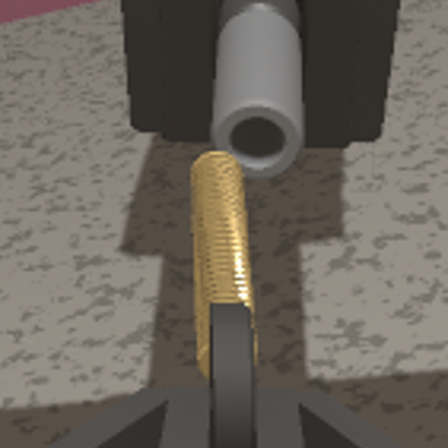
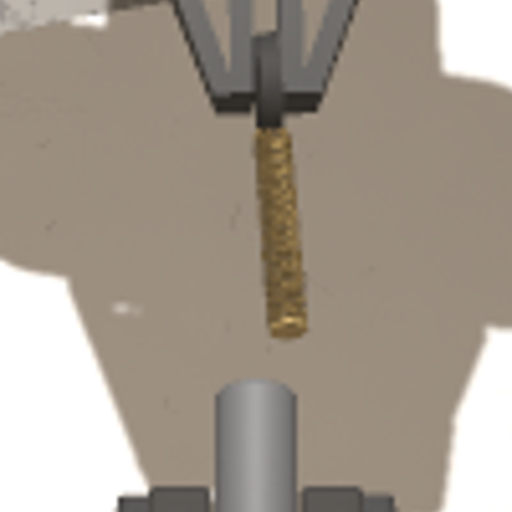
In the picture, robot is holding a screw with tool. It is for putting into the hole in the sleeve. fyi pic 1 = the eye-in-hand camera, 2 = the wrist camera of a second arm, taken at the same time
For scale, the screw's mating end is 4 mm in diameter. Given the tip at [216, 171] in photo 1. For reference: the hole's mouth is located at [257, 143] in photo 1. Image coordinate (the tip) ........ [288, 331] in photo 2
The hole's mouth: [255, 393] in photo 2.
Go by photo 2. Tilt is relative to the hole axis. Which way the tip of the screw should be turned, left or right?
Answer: It should be turned to the left.
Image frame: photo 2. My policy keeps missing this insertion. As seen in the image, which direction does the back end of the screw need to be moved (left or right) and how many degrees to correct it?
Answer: Right, 4 degrees
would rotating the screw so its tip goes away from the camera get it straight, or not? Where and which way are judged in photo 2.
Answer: yes
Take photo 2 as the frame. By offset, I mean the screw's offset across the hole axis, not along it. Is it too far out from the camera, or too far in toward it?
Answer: Too far in toward the camera, 1 mm.
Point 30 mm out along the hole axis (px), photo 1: [252, 382]
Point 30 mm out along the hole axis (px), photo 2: [255, 123]
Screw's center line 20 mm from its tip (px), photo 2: [273, 155]
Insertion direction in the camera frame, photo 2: [0.00, 0.93, -0.37]
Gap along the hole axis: 6 mm
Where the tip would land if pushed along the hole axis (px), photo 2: [288, 389]
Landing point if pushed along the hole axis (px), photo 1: [219, 132]
